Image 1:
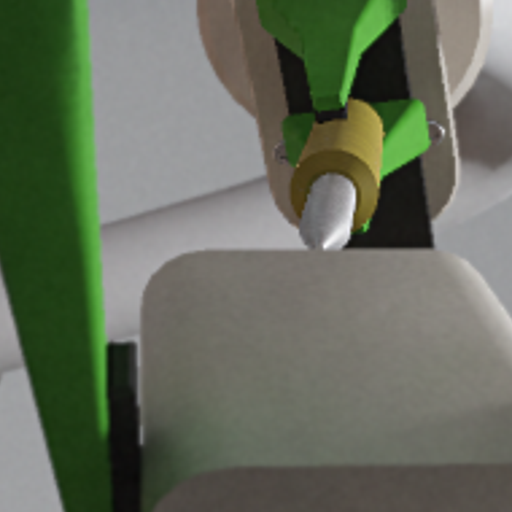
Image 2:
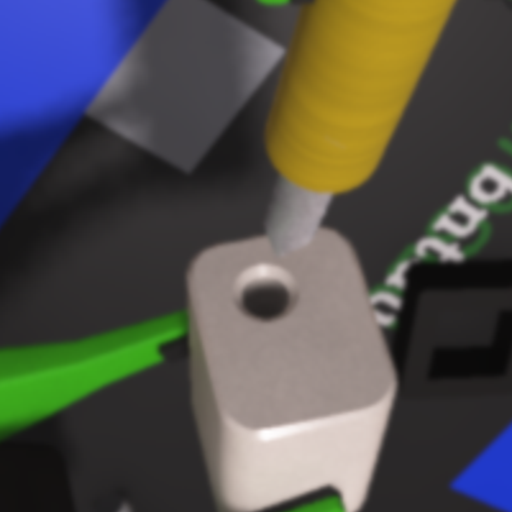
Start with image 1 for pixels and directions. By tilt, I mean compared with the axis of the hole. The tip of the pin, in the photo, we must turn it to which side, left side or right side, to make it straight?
right
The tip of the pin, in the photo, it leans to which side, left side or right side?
left
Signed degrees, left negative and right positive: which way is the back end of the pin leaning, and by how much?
+9°
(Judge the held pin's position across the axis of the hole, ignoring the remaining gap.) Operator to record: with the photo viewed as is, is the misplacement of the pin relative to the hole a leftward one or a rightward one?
Rightward
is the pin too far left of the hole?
no
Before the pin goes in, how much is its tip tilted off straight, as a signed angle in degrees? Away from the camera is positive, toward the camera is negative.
-7°
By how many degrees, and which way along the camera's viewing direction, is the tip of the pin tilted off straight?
7° toward the camera
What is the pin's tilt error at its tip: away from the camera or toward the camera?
The tip is off by 7° toward the camera.
